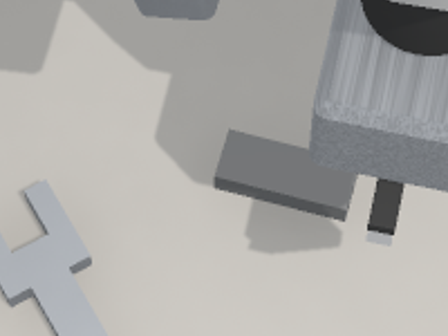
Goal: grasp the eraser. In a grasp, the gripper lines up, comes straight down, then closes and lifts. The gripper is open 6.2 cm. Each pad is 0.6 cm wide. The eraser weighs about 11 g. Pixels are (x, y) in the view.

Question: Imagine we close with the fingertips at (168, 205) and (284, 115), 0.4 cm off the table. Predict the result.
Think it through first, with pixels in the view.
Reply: Way in: clear.
The fingers overlap it by 0.8 cm from their tips.
They meet a corner or a slope.
That's too steep for friction to hold.
Answer: It slips out as the fingers close.
